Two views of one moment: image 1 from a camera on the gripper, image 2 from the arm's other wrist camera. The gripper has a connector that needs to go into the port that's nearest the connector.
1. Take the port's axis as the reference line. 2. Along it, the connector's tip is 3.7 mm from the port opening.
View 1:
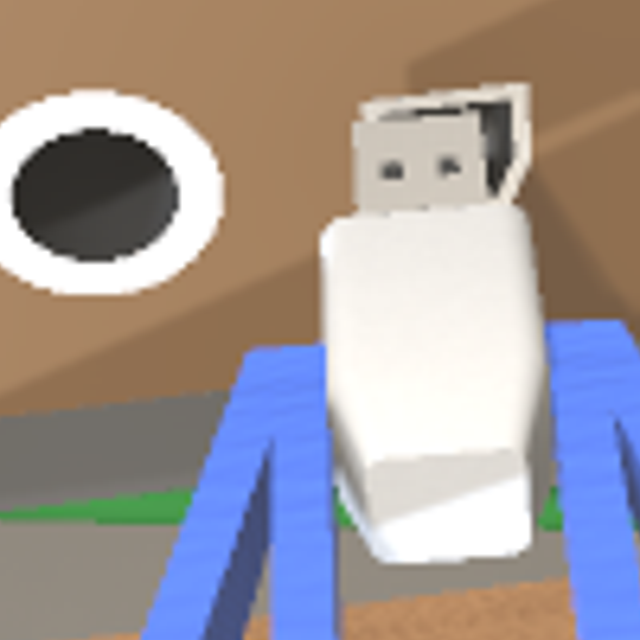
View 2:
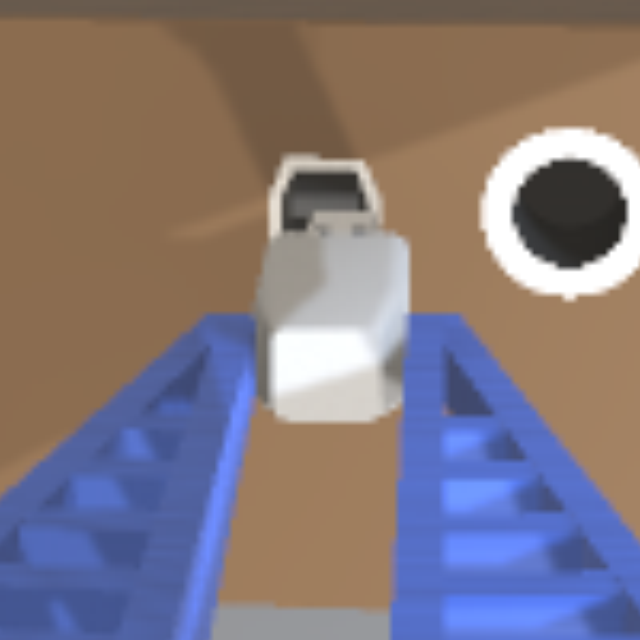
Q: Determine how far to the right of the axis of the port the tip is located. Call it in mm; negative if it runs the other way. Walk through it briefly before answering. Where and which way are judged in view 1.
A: Tip at [419, 161], port at [449, 154]
Gap along the axis ≈ 3.7 mm
Pushed straight in, it lands at [413, 127]
Its miss has a component of 30.5 px to the left
Scale that way ≈ 15.34 px/mm
Offset = 30.5 / 15.34 = 2.0 mm
Answer: -2.0
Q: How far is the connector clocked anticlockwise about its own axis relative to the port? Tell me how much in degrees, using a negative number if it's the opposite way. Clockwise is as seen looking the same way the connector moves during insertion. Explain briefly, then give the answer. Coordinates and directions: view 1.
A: Across its tip, its midline runs from [357, 167] to [481, 156]
Matched to the port, that would run from [357, 167] to [481, 156]
So it's rolled about 0°
Answer: 0
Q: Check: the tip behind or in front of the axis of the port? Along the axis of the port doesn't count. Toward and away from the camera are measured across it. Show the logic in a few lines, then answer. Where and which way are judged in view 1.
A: View 1: tip at [419, 161], port at [449, 154]
View 2: tip at [344, 247], port at [324, 209]
Let g be the gap along the axis, d the offset away from view 1's camera, and s the offset to the right in view 1
s ≈ -2.0 mm
In view 1 it looks 0.1 mm out along the axis: 0.6 g + 0.8 d + 0.01 s = 0.1
In view 2 it looks 2.6 mm out along the axis: 0.3 g - 0.86 d + 0.42 s = 2.6
Solving: g = 3.8 mm, d = -2.7 mm
Answer: in front
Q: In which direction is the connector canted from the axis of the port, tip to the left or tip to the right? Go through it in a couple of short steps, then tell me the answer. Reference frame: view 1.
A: Tip at [419, 161]
30 mm back along its center line: [446, 478]
If it were straight, that would be at [478, 484]
The difference has a component of 30.1 px to the left
At about 18.02 px/mm, that's 30.1 / 18.02 = 1.7 mm
Its tail end leans asin(1.7 / 30) = 3° that way, so its tip points to the right
Answer: right
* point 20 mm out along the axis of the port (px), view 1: [488, 353]
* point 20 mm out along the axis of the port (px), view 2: [299, 274]
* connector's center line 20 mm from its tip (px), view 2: [334, 321]
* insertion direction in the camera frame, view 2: [0.06, -0.16, 0.99]
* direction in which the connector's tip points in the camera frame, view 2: [0.00, -0.18, 0.98]
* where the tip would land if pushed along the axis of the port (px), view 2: [348, 235]
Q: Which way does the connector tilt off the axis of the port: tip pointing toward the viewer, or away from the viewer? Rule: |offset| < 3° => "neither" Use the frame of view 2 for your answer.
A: neither
